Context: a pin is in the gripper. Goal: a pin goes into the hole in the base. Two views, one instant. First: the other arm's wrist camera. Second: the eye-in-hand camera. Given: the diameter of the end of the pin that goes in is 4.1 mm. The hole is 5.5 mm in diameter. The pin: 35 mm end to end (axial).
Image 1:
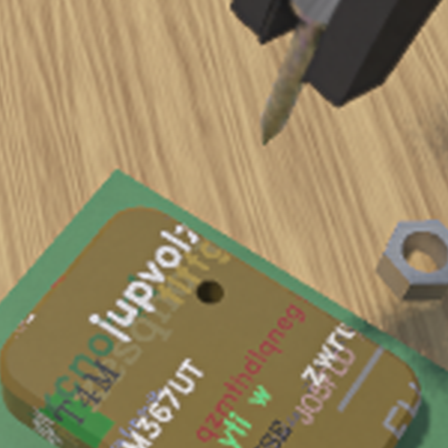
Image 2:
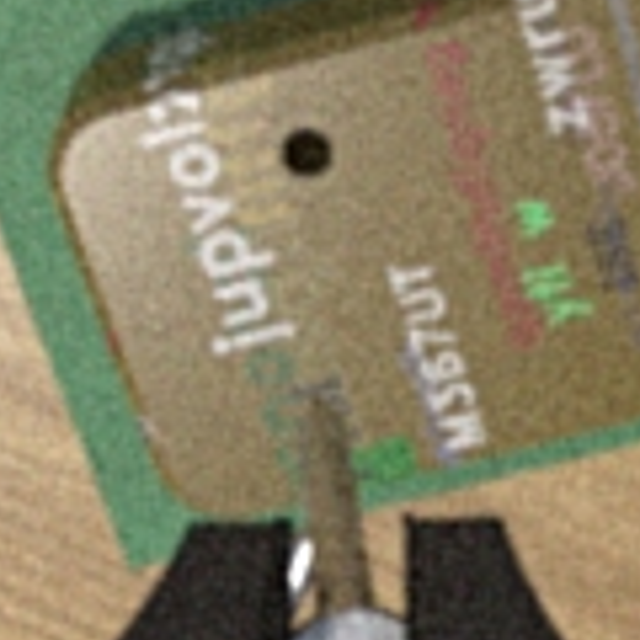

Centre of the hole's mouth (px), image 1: x=209, y=292
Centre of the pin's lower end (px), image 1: x=263, y=143
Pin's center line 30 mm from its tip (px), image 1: x=315, y=21
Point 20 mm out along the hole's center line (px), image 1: x=223, y=240
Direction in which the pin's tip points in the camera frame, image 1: [-0.10, 0.35, 0.93]
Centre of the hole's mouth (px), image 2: x=306, y=153
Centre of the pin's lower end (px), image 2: x=316, y=397
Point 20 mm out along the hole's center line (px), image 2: x=300, y=238
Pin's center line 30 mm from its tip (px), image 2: x=347, y=620
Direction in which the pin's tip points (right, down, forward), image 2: [-0.08, -0.37, 0.93]
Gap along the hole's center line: 51.5 mm
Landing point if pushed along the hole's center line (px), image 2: x=328, y=143
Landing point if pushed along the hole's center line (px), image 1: x=221, y=297
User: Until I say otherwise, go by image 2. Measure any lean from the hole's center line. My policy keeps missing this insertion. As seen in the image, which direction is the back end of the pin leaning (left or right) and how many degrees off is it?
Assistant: Right, 5 degrees
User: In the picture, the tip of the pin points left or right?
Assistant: left
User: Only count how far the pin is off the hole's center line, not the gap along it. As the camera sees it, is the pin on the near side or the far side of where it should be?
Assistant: the near side
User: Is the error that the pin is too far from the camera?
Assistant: No
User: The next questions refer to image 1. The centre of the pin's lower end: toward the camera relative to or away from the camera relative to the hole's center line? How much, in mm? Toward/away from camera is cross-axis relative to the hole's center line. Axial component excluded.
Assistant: Toward, 0.5 mm
